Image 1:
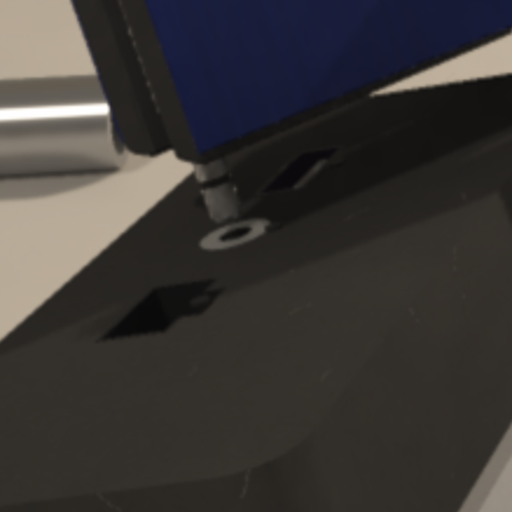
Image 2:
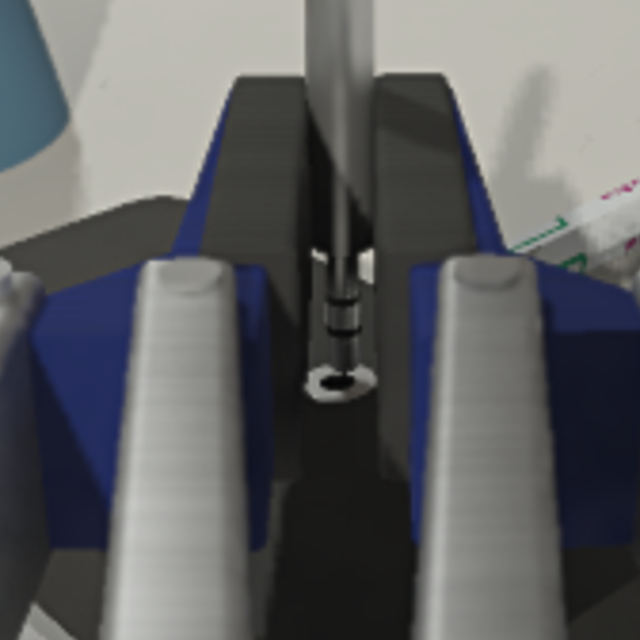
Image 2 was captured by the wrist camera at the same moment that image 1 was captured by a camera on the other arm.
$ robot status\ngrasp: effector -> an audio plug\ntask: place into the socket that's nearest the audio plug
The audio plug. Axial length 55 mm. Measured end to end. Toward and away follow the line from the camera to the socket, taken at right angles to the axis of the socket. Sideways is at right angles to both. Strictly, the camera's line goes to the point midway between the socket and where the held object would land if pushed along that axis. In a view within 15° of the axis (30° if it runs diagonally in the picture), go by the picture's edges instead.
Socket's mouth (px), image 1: [235, 234]
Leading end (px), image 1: [228, 218]
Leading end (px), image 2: [344, 367]
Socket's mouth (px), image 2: [338, 382]
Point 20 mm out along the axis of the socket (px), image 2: [320, 204]
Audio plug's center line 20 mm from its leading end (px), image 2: [341, 186]
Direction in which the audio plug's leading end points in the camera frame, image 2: [0.01, 0.96, 0.28]
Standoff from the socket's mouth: 2 mm
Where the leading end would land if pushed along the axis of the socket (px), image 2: [345, 382]
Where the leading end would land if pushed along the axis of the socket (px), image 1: [233, 232]
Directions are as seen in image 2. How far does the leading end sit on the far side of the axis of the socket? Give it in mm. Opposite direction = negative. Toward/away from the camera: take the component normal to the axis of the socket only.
0
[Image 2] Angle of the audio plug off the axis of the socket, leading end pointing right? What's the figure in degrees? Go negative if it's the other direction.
-4.2
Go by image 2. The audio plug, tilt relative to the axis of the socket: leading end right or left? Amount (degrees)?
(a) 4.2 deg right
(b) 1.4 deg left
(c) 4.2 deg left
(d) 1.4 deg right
c
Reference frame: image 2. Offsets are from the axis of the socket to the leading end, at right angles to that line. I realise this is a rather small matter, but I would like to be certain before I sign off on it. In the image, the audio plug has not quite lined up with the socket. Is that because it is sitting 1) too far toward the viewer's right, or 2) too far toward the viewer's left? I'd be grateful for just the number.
1
